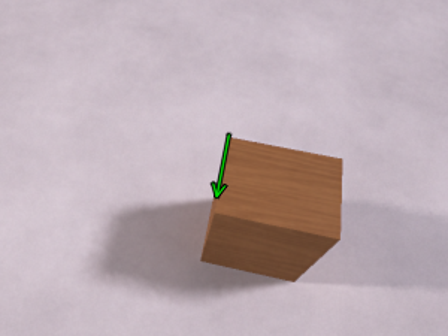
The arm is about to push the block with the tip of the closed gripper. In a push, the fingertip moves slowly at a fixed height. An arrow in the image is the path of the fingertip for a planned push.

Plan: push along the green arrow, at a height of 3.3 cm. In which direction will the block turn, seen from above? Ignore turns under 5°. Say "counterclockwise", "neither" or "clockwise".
counterclockwise
